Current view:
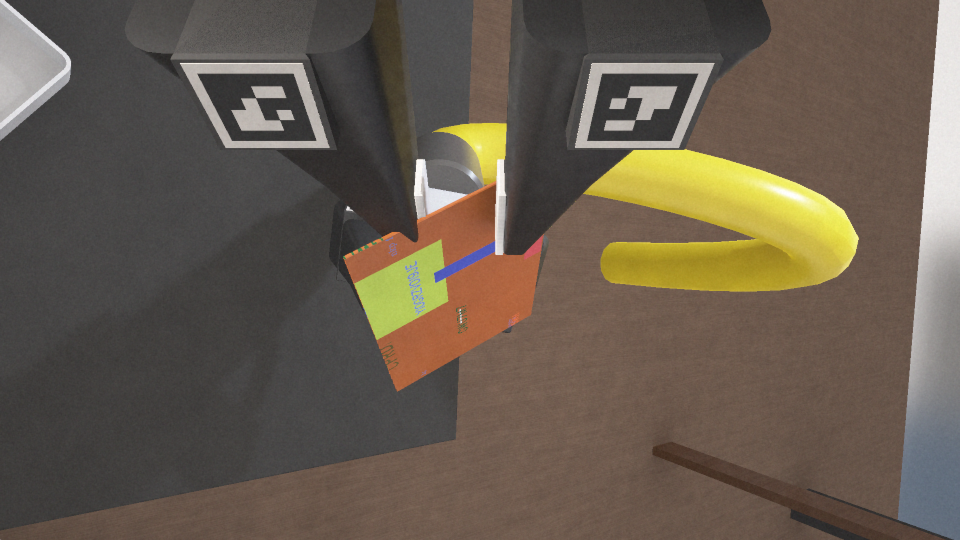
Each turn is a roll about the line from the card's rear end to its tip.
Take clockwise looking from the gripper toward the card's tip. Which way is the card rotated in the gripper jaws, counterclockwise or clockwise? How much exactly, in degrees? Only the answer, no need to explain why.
Counterclockwise, 32°
